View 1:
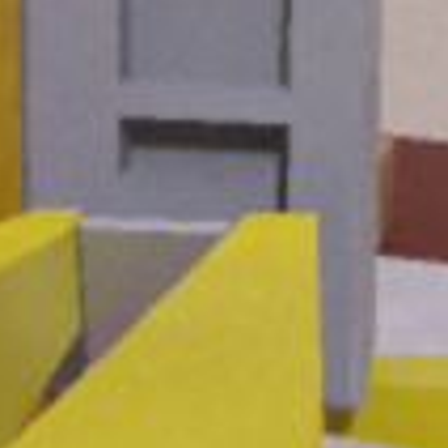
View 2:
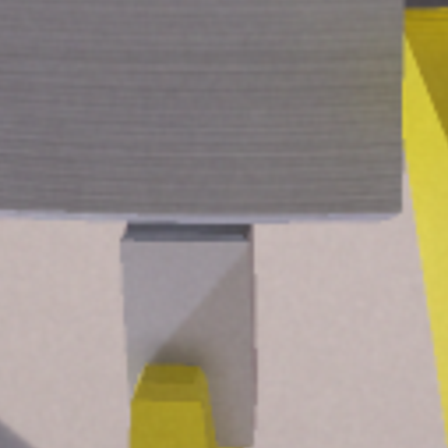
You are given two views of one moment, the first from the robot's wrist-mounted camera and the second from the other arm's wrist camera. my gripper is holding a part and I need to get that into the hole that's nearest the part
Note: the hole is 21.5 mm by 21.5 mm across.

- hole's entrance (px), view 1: (202, 206)
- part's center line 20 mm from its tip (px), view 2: (194, 353)

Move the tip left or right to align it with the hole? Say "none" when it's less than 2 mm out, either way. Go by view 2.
none

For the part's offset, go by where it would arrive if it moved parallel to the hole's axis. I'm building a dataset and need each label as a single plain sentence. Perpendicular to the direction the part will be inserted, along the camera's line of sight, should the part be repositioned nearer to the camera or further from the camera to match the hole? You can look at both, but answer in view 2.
It should be repositioned further from the camera.

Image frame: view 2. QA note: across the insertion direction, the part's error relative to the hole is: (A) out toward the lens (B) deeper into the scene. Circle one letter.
A
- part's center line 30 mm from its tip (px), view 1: (155, 299)
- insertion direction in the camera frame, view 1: [-0.02, -0.10, 0.99]
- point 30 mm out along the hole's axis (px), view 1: (147, 277)
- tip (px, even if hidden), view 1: (210, 222)
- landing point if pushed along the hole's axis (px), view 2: (188, 180)
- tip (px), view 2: (189, 215)
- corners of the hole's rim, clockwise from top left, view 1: (117, 116), (288, 124), (287, 294), (120, 284)
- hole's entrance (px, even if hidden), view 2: (184, 176)

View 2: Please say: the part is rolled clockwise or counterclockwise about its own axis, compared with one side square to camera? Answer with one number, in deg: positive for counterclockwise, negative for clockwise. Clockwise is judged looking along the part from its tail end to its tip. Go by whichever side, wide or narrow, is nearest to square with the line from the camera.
6
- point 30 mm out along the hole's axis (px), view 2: (192, 381)
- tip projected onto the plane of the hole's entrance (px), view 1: (217, 213)

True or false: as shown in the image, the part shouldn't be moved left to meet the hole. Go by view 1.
False

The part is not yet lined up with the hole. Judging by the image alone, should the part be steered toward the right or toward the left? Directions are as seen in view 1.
Toward the left
